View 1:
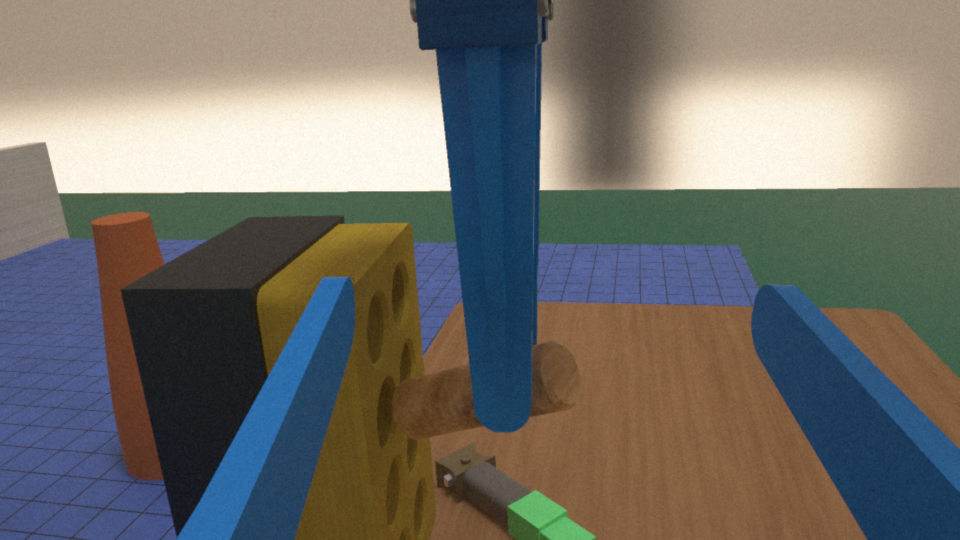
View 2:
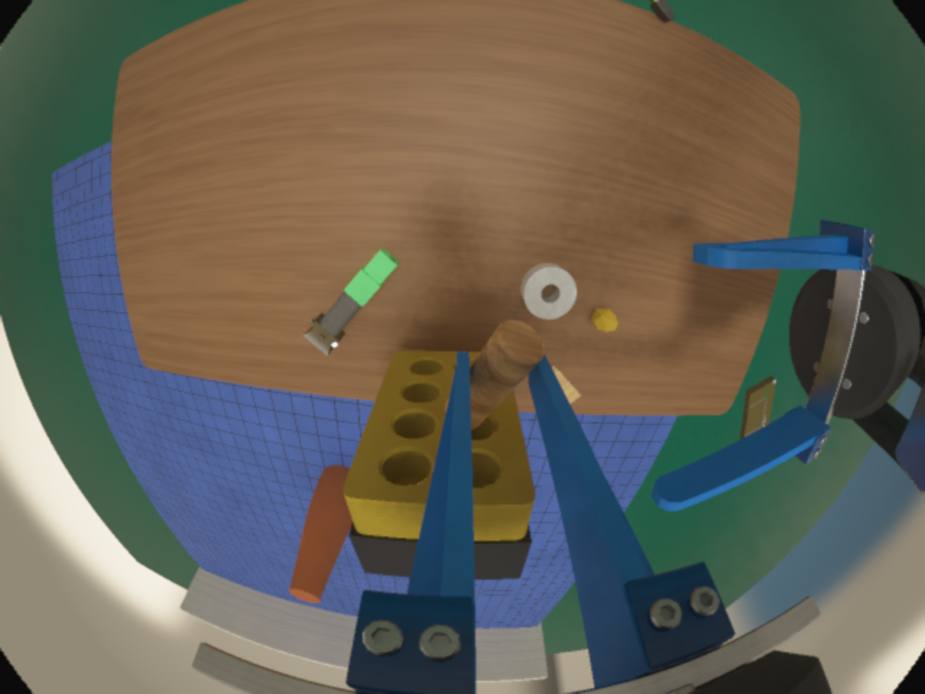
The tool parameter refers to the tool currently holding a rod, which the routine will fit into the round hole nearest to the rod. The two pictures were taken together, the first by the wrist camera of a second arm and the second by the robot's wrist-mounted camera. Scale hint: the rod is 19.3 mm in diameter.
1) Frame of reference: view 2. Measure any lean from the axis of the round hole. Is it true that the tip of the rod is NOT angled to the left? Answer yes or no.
no
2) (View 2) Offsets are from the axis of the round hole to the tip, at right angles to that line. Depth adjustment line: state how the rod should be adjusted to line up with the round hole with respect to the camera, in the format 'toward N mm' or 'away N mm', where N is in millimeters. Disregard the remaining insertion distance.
toward 1.2 mm
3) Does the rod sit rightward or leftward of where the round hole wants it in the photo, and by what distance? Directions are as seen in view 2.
Leftward, 5.3 mm
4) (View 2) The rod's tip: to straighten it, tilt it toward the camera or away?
Toward, by 25°.
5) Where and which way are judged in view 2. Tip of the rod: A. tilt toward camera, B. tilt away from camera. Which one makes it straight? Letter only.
A
